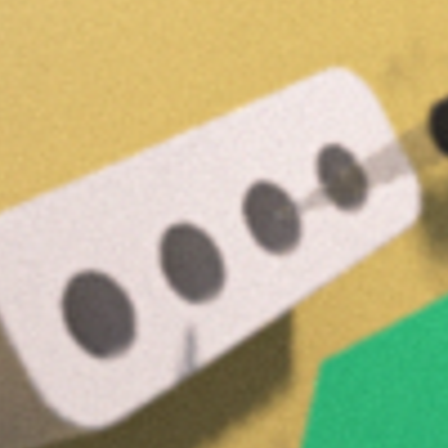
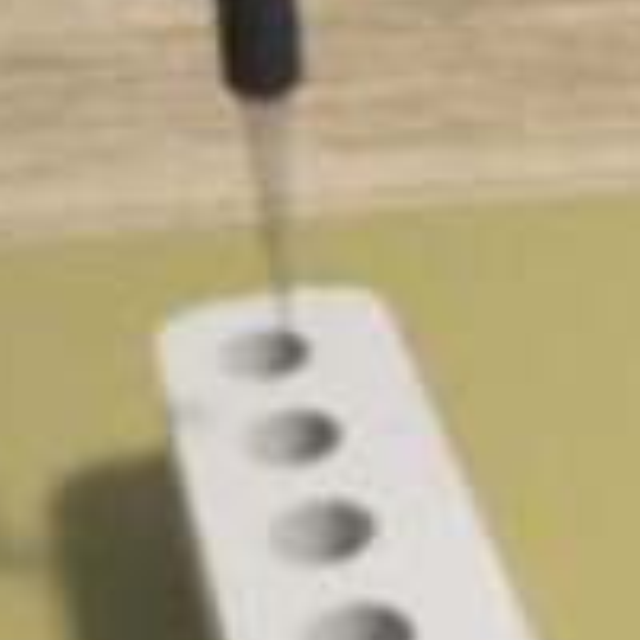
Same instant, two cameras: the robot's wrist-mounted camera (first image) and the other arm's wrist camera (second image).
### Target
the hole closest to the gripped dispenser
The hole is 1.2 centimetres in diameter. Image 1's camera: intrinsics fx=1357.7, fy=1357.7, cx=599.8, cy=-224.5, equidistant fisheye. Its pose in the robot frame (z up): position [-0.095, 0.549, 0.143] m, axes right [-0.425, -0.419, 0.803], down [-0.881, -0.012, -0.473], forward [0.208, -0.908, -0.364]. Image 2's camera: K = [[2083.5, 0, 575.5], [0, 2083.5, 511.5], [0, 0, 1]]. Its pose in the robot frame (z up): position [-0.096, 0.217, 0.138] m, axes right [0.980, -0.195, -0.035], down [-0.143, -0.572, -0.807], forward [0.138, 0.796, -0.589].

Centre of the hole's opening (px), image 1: [192, 263]
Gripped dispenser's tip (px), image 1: [274, 220]
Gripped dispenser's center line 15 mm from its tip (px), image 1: [358, 179]
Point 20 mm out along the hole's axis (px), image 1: [291, 221]
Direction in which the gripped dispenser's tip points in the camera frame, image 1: [-0.81, 0.50, 0.29]
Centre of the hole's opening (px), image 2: [290, 437]
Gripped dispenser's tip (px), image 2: [284, 327]
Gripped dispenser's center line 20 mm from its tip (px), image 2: [270, 166]
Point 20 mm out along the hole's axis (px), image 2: [268, 285]
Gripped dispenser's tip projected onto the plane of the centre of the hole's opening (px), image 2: [301, 445]
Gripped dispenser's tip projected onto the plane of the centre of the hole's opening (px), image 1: [198, 252]
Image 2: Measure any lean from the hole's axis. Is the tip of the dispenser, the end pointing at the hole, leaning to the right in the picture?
No
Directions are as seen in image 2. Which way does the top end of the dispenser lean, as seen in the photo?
Right
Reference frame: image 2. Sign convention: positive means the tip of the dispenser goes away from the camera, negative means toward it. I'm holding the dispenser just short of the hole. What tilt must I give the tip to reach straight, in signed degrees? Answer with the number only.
-4
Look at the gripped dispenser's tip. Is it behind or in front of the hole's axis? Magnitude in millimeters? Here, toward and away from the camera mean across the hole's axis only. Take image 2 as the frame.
2 mm in front
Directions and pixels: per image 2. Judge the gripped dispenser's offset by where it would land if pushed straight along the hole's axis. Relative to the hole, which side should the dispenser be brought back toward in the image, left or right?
Left
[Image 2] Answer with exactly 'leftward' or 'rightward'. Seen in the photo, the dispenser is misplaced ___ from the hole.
rightward
